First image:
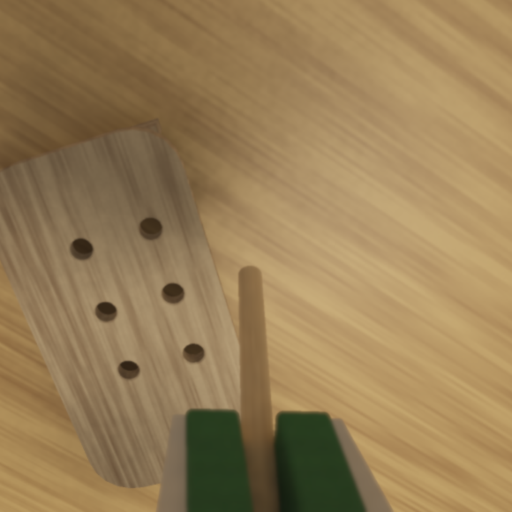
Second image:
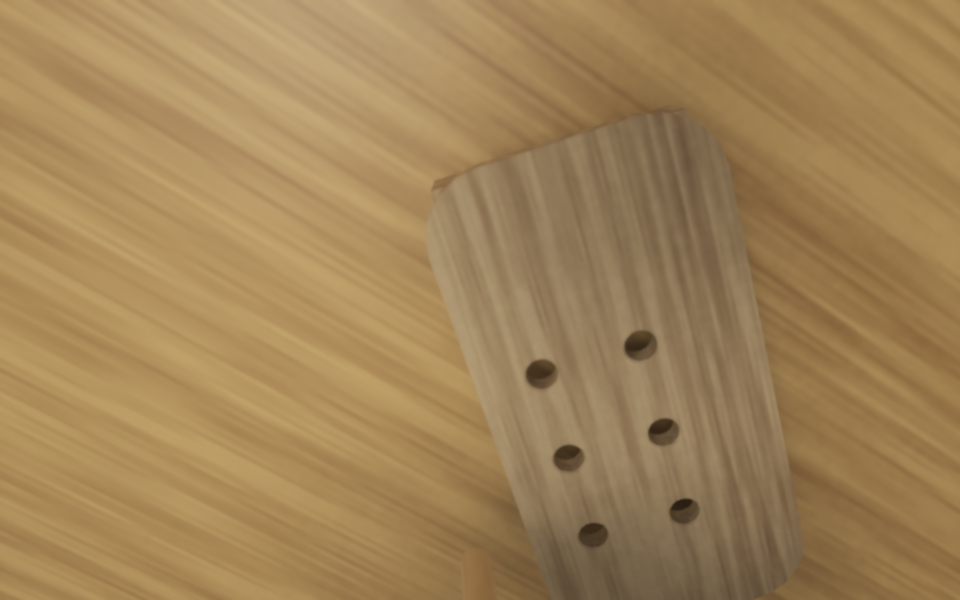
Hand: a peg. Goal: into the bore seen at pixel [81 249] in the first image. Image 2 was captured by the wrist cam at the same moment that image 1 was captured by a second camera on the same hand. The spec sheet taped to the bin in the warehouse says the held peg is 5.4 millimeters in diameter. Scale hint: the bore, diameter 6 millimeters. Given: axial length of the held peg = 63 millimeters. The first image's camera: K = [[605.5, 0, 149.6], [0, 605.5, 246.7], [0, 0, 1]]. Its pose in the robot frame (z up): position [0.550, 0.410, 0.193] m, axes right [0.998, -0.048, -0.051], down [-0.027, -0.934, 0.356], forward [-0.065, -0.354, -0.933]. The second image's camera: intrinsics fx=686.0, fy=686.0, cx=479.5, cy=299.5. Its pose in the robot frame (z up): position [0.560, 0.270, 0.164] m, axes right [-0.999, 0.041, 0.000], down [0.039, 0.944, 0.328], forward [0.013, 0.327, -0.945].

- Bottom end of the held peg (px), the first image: (249, 275)
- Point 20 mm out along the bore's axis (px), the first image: (67, 281)
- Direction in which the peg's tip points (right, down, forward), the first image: [0.11, -0.55, 0.83]
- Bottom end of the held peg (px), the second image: (475, 562)
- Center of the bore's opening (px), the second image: (685, 512)
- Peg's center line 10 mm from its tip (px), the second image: (479, 592)
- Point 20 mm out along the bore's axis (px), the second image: (718, 585)
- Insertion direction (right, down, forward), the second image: [0.00, -0.33, 0.94]
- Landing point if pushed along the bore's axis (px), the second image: (476, 511)
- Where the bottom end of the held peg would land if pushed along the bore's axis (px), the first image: (244, 252)
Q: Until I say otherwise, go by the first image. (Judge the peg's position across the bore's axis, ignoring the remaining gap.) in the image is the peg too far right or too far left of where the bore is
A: too far right
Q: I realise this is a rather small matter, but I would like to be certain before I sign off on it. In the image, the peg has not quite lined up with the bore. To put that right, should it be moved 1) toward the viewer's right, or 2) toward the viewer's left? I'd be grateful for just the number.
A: 2
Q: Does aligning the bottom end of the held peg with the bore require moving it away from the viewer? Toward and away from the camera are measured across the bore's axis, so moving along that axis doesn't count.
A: Yes
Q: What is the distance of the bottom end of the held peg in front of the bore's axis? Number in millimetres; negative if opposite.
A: 3.2
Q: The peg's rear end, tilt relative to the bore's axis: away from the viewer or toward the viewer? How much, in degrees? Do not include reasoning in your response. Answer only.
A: Away, 13°
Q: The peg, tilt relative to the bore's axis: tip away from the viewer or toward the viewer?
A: Toward
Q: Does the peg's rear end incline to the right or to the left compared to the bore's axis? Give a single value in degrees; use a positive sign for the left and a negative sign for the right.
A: 2
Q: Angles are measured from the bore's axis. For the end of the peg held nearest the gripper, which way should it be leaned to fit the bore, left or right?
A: right
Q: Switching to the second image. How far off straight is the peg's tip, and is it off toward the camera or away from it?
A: 12°, away from the camera
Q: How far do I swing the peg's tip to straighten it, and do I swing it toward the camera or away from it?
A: 12°, toward the camera
